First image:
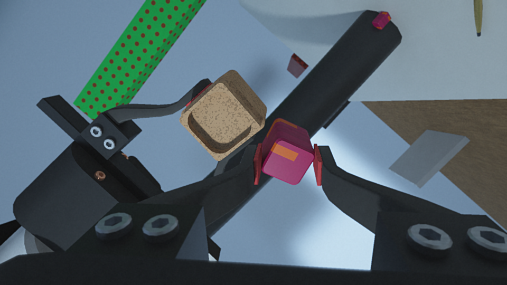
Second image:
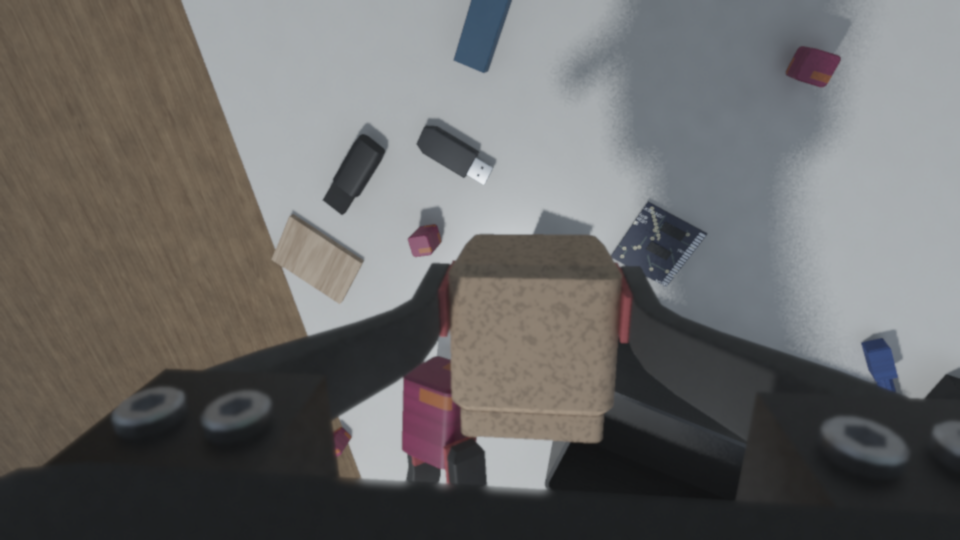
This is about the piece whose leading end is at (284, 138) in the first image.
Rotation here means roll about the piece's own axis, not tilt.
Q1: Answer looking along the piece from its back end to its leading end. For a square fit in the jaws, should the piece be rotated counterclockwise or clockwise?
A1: counterclockwise
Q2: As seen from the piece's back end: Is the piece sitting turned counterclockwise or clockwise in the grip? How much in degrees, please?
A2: 28° clockwise
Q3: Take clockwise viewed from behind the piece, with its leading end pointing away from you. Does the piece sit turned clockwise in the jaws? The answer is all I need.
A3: yes
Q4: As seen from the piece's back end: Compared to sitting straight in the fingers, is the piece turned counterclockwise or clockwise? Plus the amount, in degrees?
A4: 28° clockwise
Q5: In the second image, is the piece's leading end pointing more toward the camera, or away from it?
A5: toward
